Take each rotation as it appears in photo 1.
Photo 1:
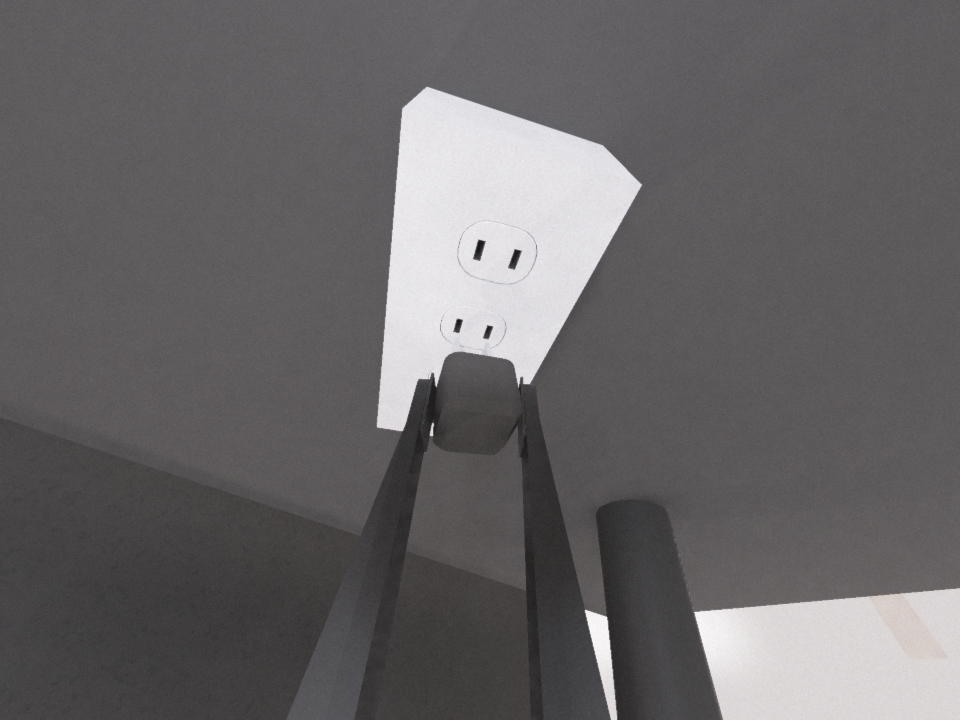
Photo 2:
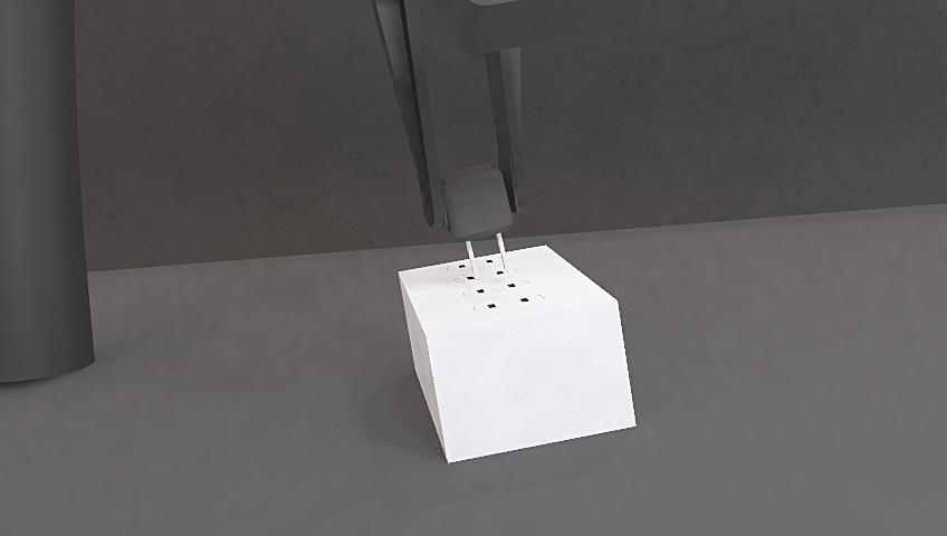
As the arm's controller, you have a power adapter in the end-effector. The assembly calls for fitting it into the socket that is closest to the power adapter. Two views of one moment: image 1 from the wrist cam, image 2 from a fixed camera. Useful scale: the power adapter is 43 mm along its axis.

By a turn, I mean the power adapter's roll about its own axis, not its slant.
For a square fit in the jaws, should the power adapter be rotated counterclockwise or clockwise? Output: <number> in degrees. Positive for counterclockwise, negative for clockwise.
+15
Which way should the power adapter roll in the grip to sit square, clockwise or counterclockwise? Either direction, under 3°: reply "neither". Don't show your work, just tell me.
Counterclockwise
